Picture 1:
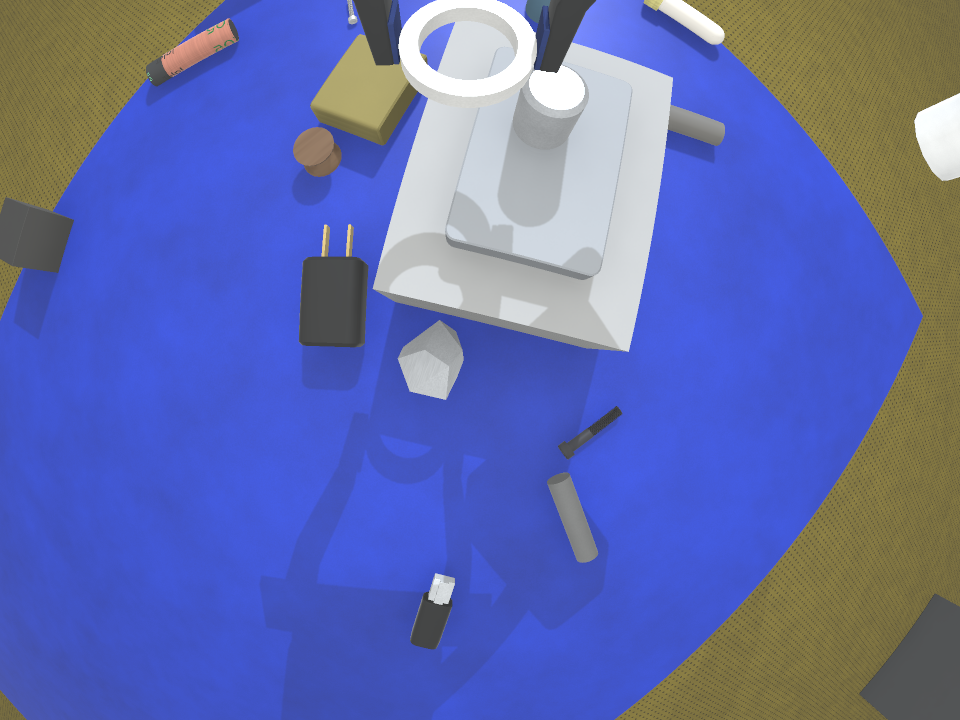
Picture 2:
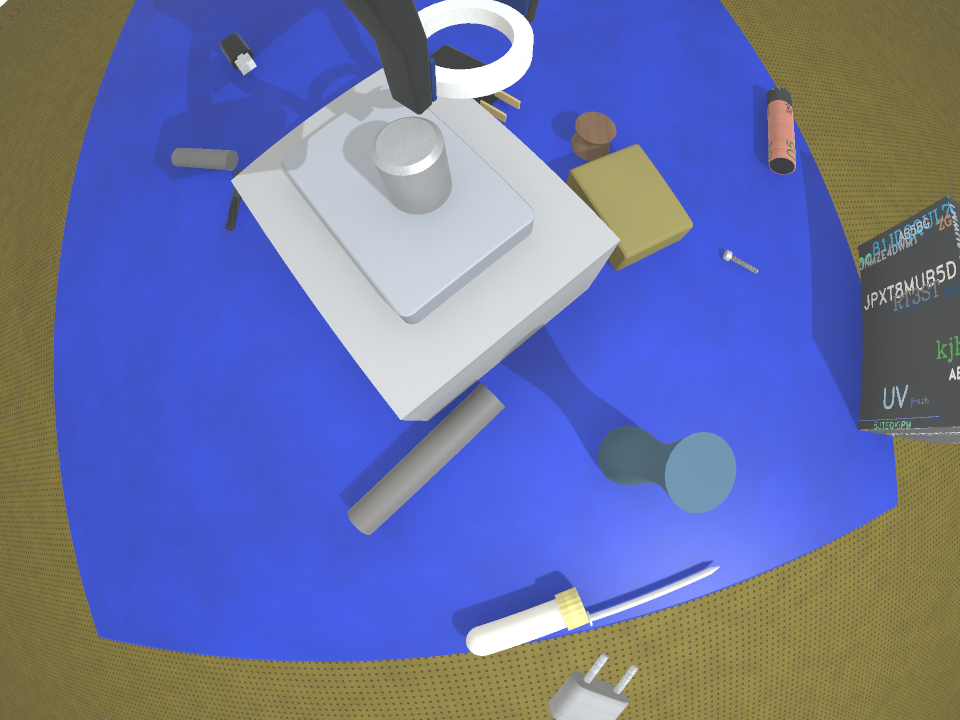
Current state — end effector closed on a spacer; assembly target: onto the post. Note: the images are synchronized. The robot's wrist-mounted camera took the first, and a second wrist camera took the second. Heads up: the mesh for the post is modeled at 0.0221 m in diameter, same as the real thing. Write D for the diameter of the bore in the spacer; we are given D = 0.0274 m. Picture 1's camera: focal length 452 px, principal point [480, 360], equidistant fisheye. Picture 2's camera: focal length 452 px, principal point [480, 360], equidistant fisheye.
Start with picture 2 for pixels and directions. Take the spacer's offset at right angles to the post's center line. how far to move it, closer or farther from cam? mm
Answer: closer, 18.9 mm

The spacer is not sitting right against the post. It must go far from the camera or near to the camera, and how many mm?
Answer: Near to the camera, by 18.9 mm.

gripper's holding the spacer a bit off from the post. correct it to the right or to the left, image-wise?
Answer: to the left

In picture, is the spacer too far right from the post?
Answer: Yes
